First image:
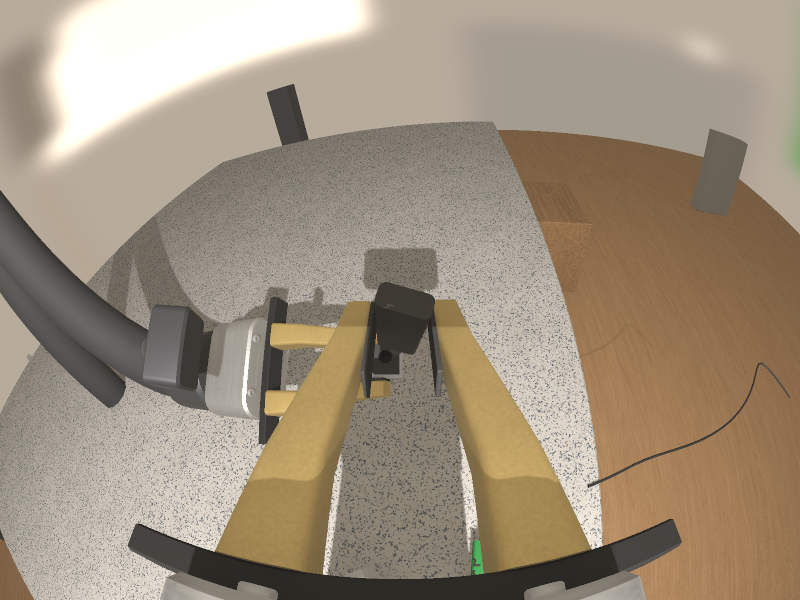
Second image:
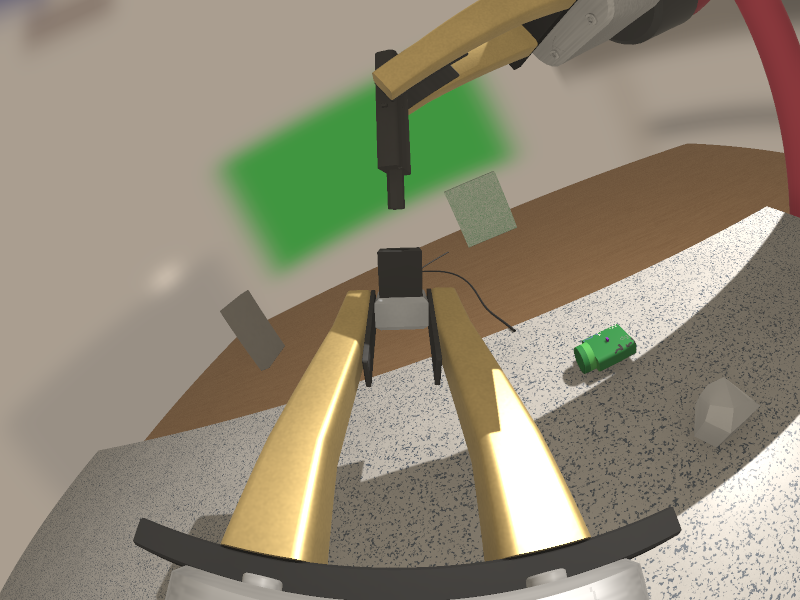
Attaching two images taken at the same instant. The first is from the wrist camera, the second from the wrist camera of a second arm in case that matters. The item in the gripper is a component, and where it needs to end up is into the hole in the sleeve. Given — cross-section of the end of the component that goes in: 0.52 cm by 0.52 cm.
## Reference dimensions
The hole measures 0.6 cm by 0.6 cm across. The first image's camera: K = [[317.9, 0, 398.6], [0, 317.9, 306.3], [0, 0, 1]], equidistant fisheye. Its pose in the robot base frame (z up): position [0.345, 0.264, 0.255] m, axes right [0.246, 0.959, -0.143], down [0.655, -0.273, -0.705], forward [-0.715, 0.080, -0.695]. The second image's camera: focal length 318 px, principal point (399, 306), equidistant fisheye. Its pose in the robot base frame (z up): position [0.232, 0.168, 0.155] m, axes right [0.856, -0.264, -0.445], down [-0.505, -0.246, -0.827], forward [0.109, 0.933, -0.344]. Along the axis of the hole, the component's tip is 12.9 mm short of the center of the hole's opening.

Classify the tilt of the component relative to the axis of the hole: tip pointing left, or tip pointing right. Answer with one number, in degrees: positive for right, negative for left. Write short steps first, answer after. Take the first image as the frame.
Tip at (396, 349)
50 mm back along its center line: (403, 308)
If it were straight, that would be at (391, 308)
The difference has a component of 12.6 px right
At about 3.51 px/mm, that's 12.6 / 3.51 = 3.6 mm
Its rear end leans asin(3.6 / 50) = 4° that way, so its tip points left
So: -4
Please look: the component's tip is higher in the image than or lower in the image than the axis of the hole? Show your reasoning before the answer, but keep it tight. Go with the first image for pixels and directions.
Tip at (396, 349), hole at (385, 356)
Gap along the axis ≈ 12.9 mm
Pushed straight in, it lands at (397, 355)
Its miss has a component of 1.4 px up in the image
Scale that way ≈ 2.06 px/mm
Offset = 1.4 / 2.06 = 0.7 mm
So: higher
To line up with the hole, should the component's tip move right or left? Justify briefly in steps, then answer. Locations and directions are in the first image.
Tip at (396, 349), hole at (385, 356)
Gap along the axis ≈ 12.9 mm
Pushed straight in, it lands at (397, 355)
Its miss has a component of 12.4 px right
Scale that way ≈ 2.11 px/mm
Offset = 12.4 / 2.11 = 5.9 mm
So: left
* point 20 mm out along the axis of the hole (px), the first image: (381, 346)
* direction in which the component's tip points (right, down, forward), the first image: [-0.05, 0.36, 0.93]
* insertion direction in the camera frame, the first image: [0.02, 0.36, 0.93]
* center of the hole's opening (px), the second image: (399, 249)
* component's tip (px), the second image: (396, 208)
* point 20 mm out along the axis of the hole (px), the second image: (397, 185)
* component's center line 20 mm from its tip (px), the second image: (394, 150)
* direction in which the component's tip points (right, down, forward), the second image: [0.04, 0.98, 0.19]
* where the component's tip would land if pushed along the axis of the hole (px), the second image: (397, 247)
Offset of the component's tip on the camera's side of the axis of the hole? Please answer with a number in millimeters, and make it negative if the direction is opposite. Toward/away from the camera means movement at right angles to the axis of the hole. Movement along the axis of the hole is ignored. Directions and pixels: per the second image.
-5.9
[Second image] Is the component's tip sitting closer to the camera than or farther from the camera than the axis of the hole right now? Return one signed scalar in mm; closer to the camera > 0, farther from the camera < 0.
-5.9
